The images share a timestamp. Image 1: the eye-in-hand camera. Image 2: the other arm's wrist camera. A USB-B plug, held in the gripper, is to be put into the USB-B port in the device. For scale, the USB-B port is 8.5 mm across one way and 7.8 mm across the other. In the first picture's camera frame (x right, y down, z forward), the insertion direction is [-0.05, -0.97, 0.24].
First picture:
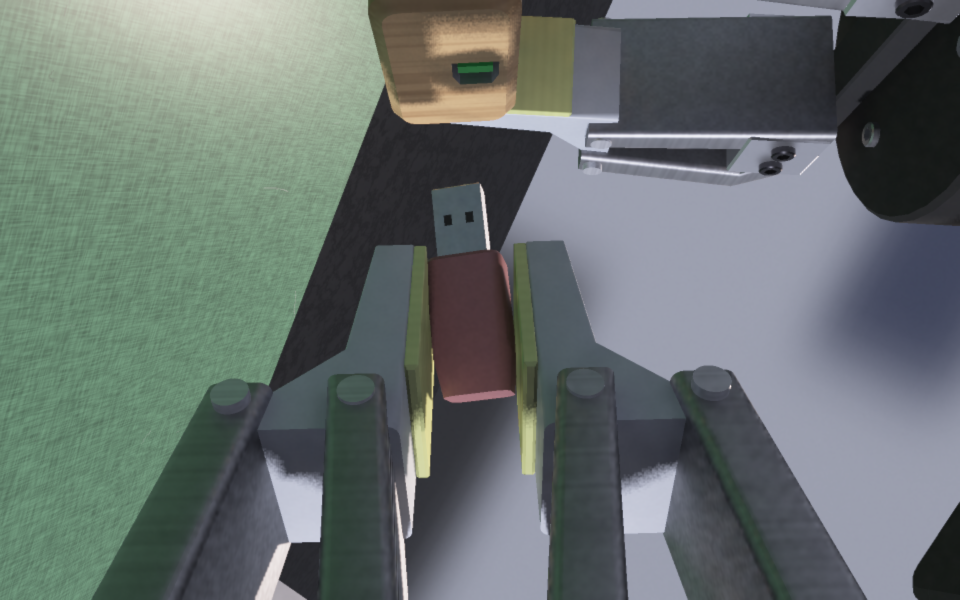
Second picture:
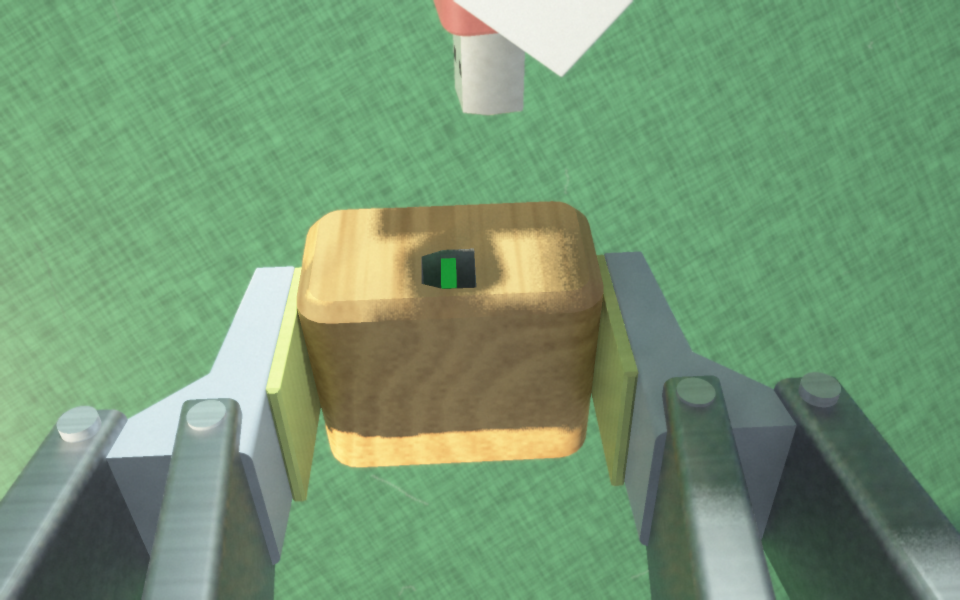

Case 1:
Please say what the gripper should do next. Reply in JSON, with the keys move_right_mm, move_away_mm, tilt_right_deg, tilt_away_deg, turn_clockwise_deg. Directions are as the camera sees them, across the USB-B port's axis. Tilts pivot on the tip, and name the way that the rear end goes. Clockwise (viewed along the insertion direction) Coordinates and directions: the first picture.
{"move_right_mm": 3.8, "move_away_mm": 6.1, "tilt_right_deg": -3, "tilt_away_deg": 0, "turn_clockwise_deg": 9}
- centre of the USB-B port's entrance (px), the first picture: (475, 73)
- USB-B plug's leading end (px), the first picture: (459, 193)
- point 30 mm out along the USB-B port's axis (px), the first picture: (483, 230)
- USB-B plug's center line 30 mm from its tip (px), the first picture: (477, 371)
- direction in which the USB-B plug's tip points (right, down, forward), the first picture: [-0.10, -0.96, 0.24]
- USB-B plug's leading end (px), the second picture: (487, 98)
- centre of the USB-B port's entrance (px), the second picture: (448, 268)
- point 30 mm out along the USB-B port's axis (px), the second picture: (437, 80)
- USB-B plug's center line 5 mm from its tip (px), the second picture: (487, 62)
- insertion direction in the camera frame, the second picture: [0.02, 0.73, 0.69]
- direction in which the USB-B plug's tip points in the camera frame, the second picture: [0.01, 0.69, 0.72]
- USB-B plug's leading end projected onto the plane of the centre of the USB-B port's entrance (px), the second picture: (489, 249)
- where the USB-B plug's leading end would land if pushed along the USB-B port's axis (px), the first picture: (453, 56)
